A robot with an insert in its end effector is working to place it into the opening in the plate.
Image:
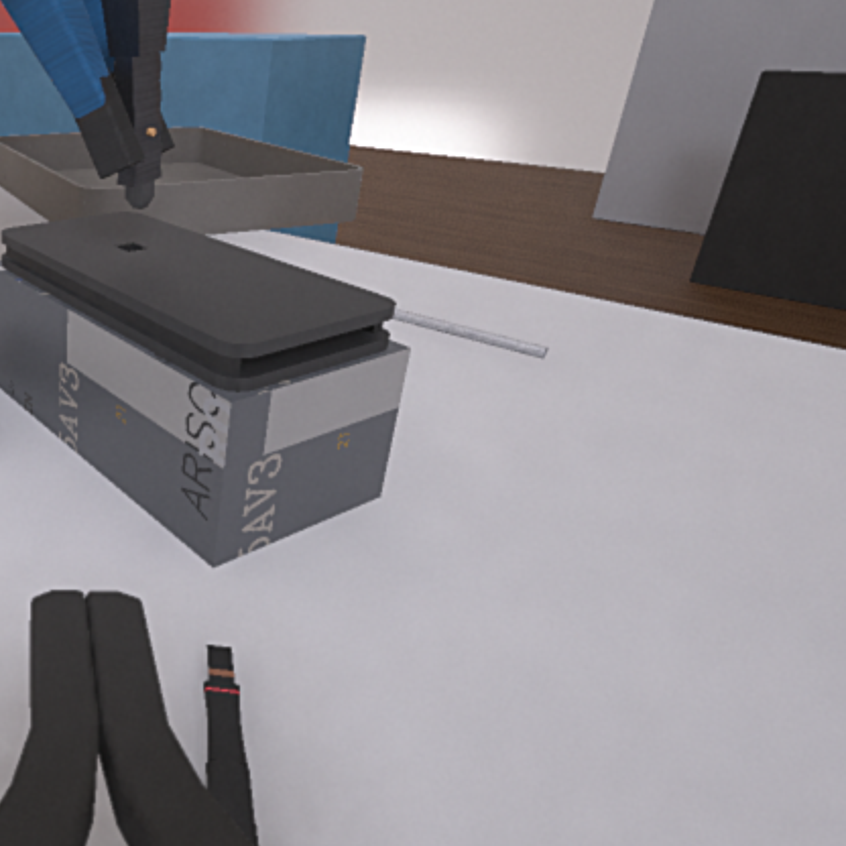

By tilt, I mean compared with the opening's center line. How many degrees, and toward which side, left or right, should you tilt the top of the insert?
4 degrees, right
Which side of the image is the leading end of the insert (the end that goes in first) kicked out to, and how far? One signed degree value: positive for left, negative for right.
-4°
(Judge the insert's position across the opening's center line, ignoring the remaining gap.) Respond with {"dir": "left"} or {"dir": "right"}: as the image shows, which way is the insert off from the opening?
{"dir": "right"}
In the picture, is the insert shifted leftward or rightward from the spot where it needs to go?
It's shifted rightward.
